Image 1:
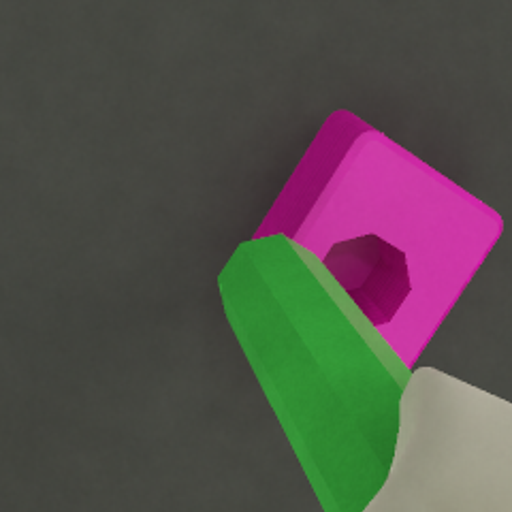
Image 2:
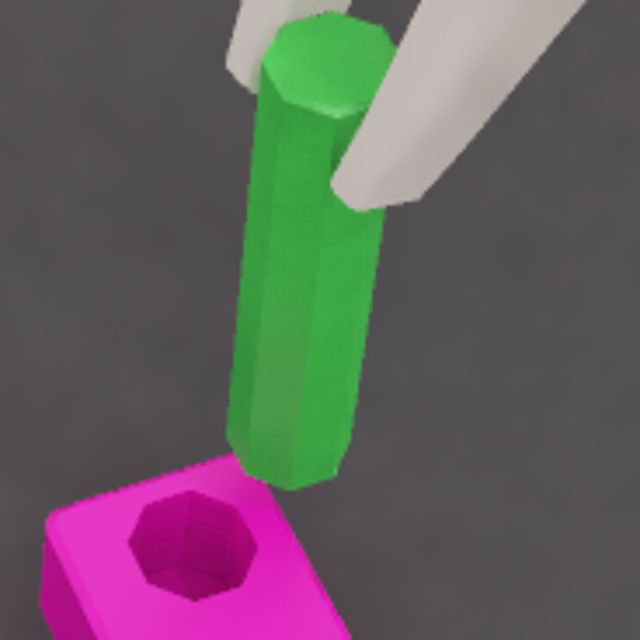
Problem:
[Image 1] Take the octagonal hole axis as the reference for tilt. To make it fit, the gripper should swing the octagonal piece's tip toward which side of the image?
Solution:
Right

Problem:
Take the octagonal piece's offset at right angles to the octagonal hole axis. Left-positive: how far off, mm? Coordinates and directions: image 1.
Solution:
23.5 mm

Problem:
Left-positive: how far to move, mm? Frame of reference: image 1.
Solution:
-23.5 mm

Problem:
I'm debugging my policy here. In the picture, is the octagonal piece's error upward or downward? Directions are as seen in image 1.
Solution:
Upward

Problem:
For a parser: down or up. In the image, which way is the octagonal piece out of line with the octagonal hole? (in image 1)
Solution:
up

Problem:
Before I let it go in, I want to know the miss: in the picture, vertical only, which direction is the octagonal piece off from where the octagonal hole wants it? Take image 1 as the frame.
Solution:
Up
